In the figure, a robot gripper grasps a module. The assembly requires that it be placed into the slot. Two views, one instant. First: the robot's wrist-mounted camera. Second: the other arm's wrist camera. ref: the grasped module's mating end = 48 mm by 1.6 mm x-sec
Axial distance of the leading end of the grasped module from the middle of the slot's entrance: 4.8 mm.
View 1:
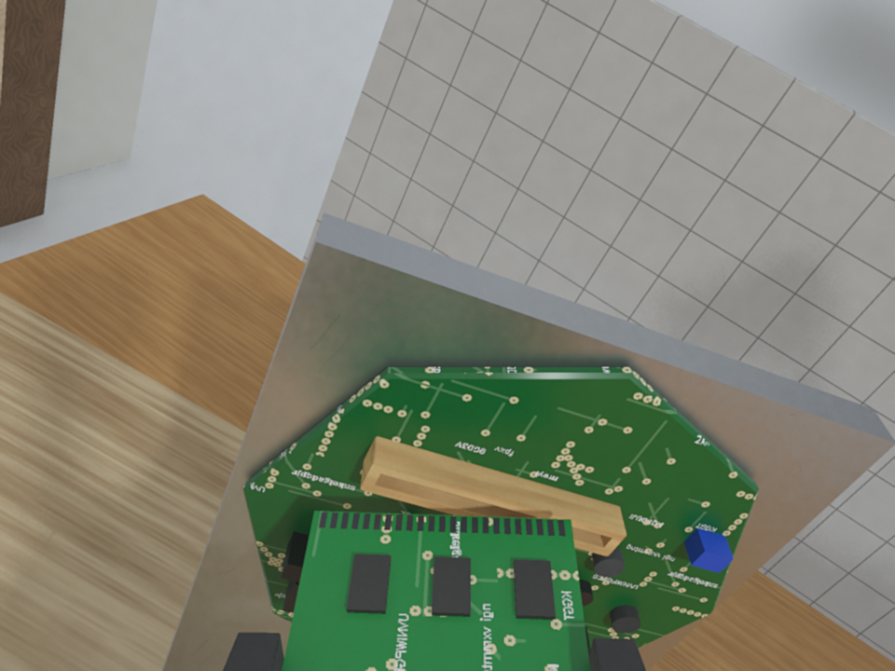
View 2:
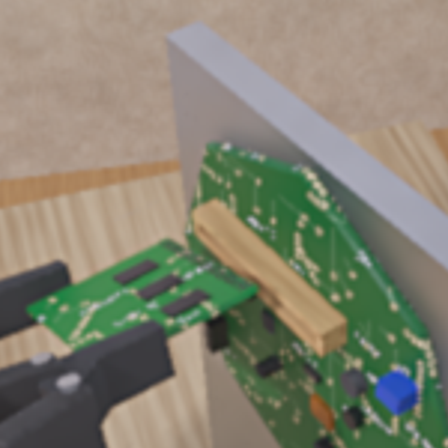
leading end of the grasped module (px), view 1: (442, 517)
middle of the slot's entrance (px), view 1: (497, 512)
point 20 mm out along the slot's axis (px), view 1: (503, 602)
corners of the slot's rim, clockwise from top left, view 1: (380, 473), (612, 537), (603, 547), (374, 485)
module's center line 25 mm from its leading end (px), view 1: (437, 642)
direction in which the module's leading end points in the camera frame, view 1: [0.03, -0.62, 0.78]
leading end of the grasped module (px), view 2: (211, 262)
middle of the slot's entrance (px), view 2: (254, 280)
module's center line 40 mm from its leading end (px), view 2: (68, 335)
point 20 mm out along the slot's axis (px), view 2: (184, 316)
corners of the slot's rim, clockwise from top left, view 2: (197, 220), (316, 334), (316, 345), (198, 230)
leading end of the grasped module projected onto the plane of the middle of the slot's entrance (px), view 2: (227, 253)
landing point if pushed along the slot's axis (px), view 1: (442, 497)

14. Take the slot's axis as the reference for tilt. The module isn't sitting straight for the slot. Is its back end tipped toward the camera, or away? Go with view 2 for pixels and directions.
Away

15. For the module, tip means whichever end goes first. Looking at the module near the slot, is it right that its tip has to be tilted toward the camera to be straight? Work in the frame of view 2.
No

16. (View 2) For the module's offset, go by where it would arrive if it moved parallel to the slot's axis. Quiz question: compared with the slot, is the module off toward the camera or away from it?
Away from it

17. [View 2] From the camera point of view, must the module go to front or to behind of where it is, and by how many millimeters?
To front, 7.8 mm

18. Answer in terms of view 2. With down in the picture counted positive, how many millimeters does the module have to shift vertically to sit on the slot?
8.7 mm

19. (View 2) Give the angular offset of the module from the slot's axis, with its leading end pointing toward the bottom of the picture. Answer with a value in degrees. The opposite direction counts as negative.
-1

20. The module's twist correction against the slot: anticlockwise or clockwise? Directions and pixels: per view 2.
The twist correction is clockwise.
